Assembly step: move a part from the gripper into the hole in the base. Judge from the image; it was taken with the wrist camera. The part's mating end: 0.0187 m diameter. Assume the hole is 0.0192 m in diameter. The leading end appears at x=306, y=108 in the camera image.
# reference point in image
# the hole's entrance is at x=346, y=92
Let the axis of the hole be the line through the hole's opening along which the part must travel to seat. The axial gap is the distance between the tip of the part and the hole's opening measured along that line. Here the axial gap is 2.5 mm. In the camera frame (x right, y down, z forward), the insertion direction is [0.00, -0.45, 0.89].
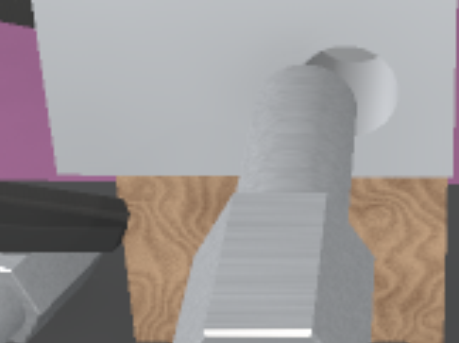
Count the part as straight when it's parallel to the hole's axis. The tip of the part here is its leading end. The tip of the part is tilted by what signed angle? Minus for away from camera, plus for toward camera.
+2°
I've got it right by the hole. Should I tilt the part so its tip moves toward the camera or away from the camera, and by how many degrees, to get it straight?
Tip away from the camera, 2°
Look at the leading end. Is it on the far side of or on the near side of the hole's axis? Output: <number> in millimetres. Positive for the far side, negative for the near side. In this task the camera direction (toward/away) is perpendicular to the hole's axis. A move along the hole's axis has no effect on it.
3.0
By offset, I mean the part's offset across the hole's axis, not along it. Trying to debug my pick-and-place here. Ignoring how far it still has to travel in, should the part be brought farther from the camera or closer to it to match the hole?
Closer
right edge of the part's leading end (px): x=356, y=114
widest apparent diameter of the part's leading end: 102 px
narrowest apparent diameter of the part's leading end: 85 px
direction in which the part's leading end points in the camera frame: [0.00, -0.49, 0.87]
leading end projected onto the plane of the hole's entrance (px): x=307, y=101
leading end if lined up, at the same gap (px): x=345, y=99
